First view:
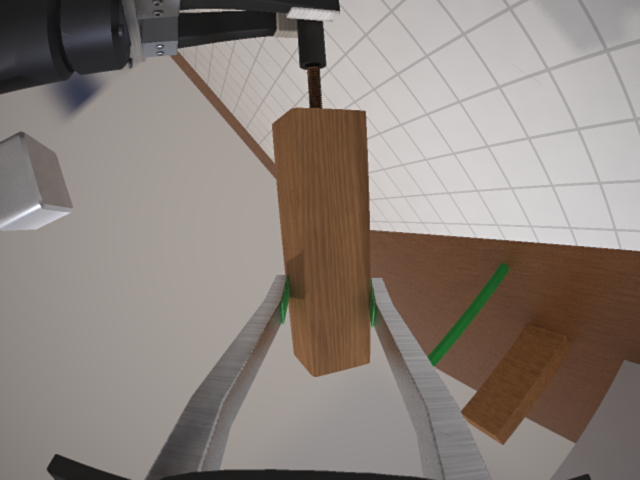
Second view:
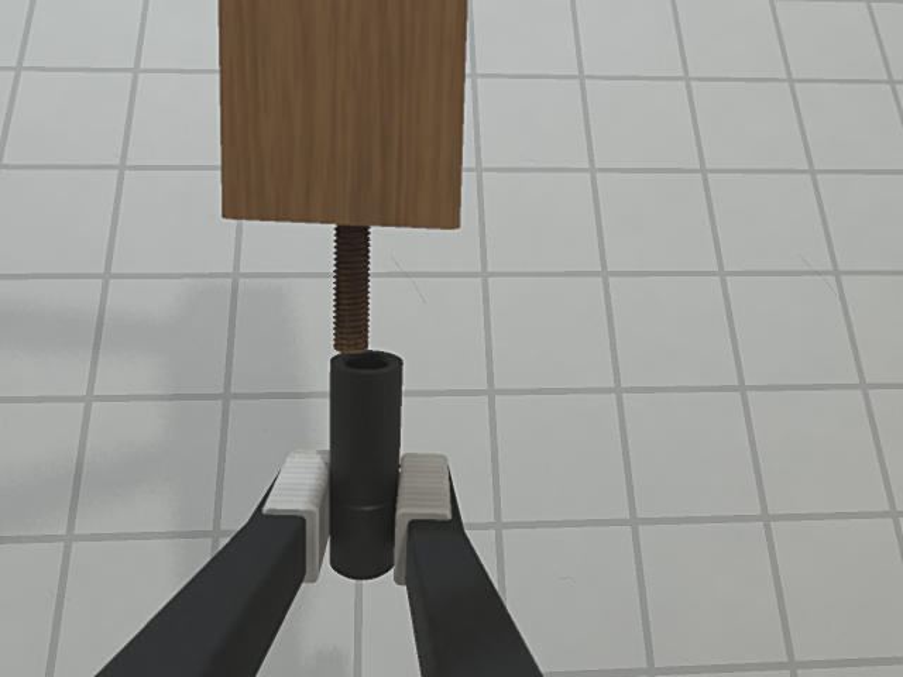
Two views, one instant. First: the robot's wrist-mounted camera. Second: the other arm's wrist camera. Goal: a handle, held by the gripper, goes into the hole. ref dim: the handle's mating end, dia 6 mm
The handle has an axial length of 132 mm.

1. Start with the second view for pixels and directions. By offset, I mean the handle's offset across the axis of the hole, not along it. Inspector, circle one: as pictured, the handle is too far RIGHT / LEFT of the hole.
Left

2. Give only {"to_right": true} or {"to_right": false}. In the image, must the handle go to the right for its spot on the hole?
{"to_right": true}

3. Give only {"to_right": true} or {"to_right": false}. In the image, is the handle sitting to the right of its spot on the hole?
{"to_right": false}

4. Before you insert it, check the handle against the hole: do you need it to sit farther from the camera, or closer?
Farther
